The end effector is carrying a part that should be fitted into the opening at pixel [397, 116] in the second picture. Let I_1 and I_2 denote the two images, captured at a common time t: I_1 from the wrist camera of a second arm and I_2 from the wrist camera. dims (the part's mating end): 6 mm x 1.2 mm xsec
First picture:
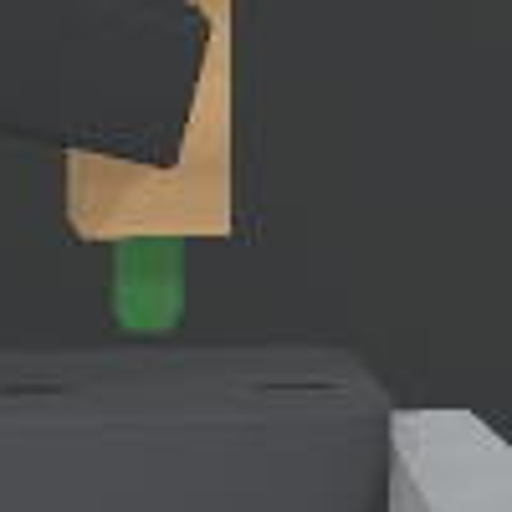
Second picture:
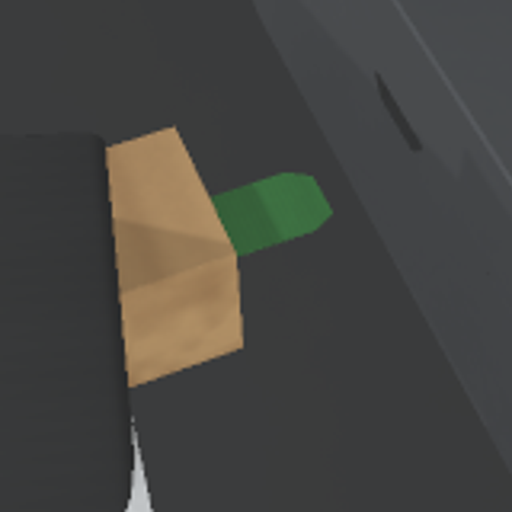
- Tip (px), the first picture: (146, 329)
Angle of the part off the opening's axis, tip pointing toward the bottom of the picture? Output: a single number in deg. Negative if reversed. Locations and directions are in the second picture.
0
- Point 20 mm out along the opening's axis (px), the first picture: (37, 138)
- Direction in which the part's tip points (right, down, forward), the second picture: [0.94, -0.27, 0.22]
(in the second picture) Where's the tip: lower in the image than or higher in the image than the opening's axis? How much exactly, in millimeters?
Lower, 4 mm
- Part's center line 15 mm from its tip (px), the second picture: (138, 259)
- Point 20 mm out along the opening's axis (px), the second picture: (94, 215)
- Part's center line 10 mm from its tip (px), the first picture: (147, 219)
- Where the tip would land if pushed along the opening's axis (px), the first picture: (146, 331)
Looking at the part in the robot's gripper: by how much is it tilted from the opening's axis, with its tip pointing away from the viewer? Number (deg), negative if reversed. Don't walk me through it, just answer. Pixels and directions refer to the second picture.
0
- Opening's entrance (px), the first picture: (38, 390)
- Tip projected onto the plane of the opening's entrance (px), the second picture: (324, 196)
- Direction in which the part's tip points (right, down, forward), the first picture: [0.02, 0.99, 0.14]
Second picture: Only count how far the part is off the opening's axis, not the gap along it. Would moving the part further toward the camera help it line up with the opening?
Yes
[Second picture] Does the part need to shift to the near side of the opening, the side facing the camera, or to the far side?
near
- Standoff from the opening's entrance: 0 mm
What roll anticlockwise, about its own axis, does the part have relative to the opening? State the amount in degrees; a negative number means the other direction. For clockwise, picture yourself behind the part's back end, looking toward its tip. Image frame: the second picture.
+3
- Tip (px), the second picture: (322, 197)
